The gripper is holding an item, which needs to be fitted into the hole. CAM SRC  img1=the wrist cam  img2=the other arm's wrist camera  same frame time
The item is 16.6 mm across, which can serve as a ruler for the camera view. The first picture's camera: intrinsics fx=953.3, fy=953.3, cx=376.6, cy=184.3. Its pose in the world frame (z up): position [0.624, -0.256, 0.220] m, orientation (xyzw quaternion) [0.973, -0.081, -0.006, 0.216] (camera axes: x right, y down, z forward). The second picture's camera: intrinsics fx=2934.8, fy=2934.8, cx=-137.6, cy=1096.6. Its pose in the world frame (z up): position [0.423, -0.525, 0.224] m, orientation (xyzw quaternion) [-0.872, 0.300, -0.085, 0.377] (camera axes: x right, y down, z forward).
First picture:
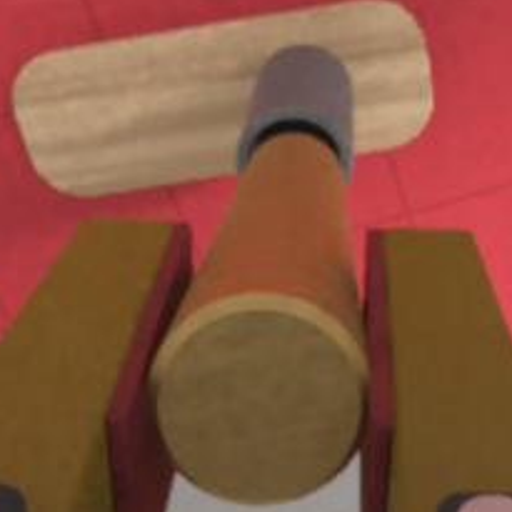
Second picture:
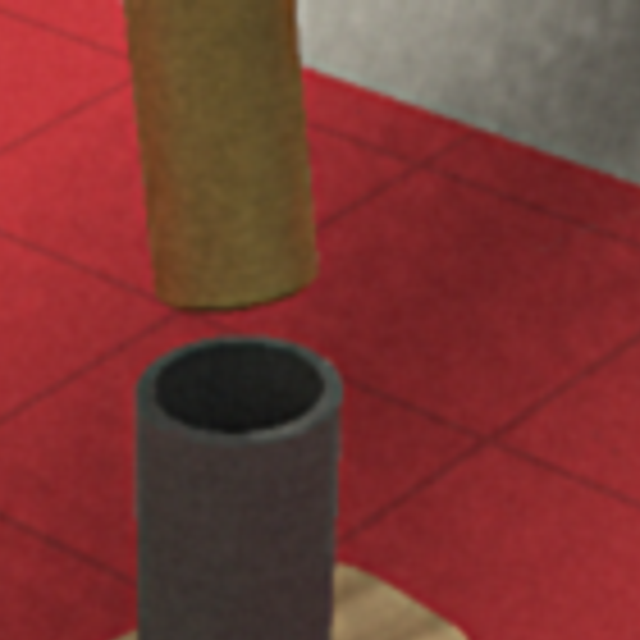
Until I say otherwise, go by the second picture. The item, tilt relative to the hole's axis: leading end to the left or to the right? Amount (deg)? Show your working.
Leading end at [236, 290]
20 mm back along its center line: [217, 89]
If it were straight, that would be at [239, 105]
The difference has a component of 21.8 px to the left
At about 10.3 px/mm, that's 21.8 / 10.3 = 2.1 mm
Its tail end leans asin(2.1 / 20) = 6° that way, so its leading end points to the right
=> Right, 6 degrees
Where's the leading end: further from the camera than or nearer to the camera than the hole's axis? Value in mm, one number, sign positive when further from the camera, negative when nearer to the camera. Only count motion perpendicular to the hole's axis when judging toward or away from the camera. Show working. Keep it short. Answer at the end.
The second picture: leading end at [236, 290], hole at [237, 387]
The first picture: leading end at [294, 180], hole at [294, 163]
Let g be the gap along the axis, d the offset away from the second picture's camera, and s the offset to the right in the second picture
s ≈ -0.2 mm
In the second picture it looks 9.6 mm out along the axis: 0.85 g + 0.52 d = 9.6
In the first picture it looks 2.8 mm out along the axis: 0.4 g - 0.84 d + 0.36 s = 2.8
Solving: g = 10.4 mm, d = 1.5 mm
=> 1.5
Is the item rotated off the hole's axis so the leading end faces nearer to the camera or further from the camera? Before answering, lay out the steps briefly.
If it were straight, the item would be seen about 60° from end-on
It's seen about 74° from end-on
Its tail end leans 74 - 60 = 14° further from the camera, so its leading end points nearer to the camera
=> Nearer
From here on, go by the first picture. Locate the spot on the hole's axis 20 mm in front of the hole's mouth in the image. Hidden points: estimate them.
[287, 212]
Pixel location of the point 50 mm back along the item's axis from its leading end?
[283, 250]
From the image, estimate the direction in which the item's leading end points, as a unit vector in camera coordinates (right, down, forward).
[-0.06, -0.17, 0.98]
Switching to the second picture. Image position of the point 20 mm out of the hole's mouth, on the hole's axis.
[240, 209]
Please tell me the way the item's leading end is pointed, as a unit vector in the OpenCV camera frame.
[0.16, 0.85, 0.50]
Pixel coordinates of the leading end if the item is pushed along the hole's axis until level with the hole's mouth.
[235, 379]
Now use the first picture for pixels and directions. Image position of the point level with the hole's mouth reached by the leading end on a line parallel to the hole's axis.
[297, 156]
